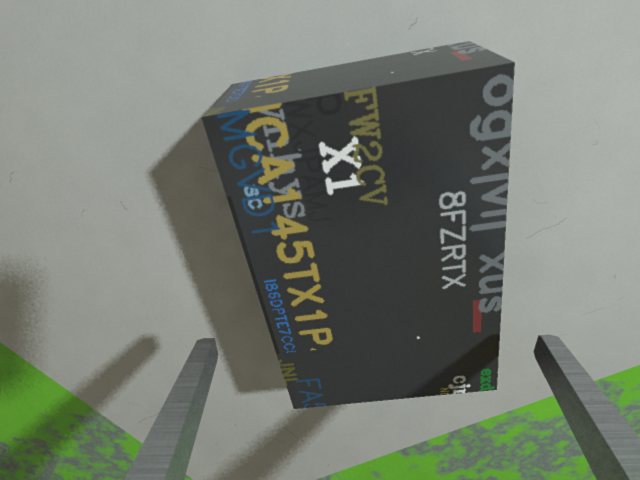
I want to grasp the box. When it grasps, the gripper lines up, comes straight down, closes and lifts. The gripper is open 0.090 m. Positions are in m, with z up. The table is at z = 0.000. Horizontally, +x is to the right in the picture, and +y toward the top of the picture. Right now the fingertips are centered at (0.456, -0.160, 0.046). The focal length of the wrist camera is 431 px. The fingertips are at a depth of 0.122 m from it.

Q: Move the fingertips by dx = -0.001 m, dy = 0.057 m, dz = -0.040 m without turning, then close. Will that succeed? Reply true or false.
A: true

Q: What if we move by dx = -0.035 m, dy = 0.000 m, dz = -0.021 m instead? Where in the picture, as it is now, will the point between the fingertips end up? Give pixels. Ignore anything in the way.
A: (261, 295)

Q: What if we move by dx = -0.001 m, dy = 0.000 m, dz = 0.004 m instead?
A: (370, 355)

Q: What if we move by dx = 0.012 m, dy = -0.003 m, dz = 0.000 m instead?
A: (414, 352)

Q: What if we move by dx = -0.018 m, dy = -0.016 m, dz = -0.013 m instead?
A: (314, 350)
